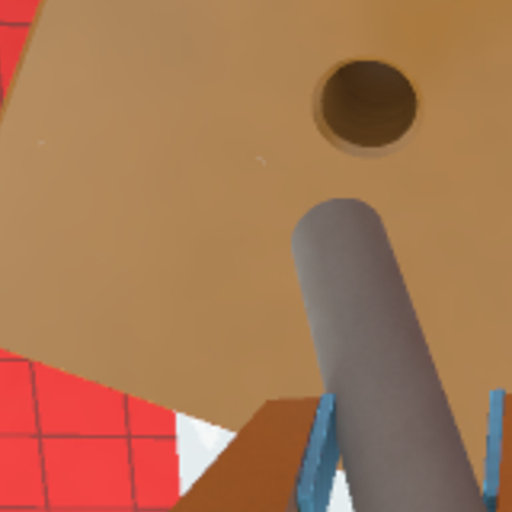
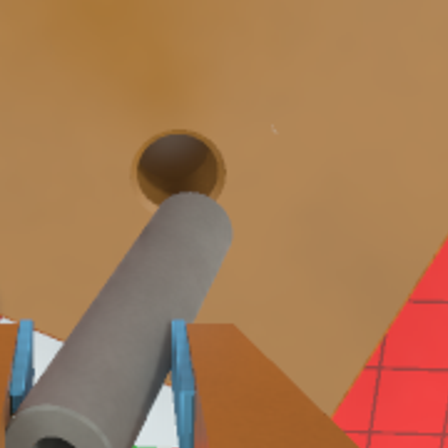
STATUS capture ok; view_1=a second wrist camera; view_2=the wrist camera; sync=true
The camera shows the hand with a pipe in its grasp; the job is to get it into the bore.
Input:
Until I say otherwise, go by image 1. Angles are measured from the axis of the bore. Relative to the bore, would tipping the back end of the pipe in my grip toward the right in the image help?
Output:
No

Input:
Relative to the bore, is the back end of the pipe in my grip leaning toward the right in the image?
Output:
Yes

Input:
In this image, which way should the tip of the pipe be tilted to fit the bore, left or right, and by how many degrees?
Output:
Right, 16 degrees

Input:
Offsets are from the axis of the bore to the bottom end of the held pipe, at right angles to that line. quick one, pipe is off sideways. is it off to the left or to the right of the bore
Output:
to the right

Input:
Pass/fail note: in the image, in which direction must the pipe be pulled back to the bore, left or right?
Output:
Left

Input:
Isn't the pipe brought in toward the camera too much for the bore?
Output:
No

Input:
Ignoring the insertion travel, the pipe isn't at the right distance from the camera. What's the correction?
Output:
Bring it closer to the camera.

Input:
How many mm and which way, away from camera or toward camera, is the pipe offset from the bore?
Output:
3.1 mm away from the camera.
